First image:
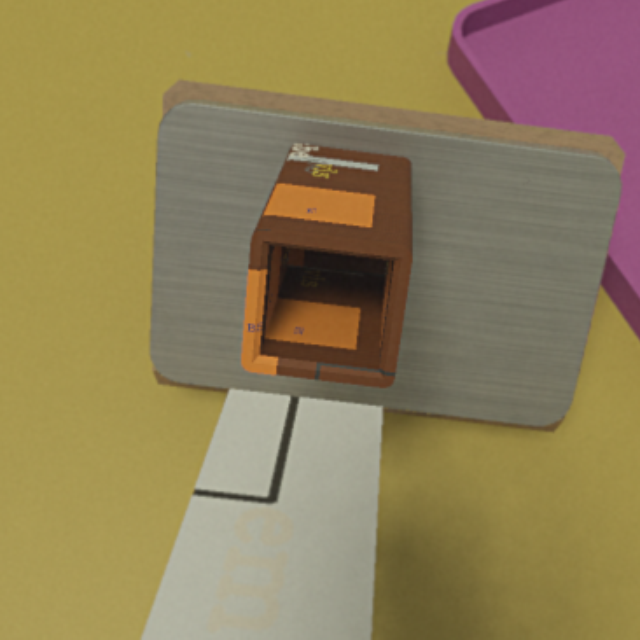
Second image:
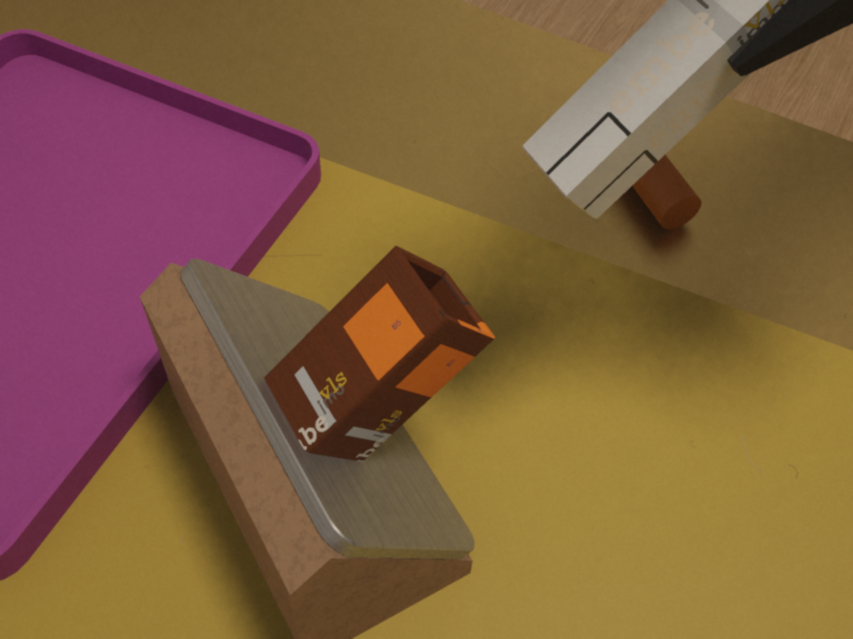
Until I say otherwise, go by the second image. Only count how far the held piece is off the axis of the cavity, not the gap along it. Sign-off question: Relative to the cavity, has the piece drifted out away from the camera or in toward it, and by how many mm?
Out away from the camera, 1.0 mm
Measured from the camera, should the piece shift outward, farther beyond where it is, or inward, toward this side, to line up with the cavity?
Inward
